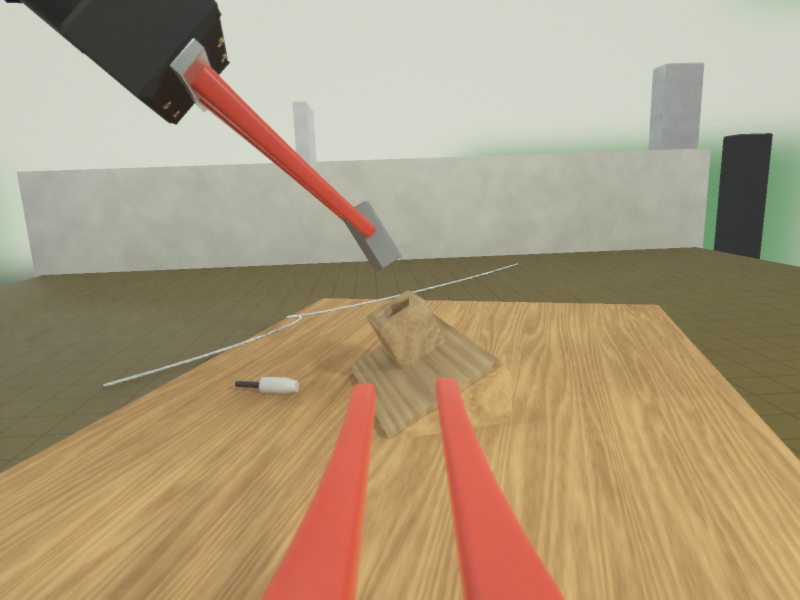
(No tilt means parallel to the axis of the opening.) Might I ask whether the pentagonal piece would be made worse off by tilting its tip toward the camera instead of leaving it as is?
Yes
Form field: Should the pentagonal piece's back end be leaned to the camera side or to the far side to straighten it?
The back end should be leaned 15° to the camera side.
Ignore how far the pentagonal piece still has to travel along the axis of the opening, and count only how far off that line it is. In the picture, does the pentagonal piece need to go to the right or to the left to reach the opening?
It needs to go to the left.
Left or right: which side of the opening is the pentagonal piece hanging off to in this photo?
right
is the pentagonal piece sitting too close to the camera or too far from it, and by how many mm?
too far from the camera, 7.4 mm
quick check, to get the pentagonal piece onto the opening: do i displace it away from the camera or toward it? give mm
toward the camera, 7.4 mm
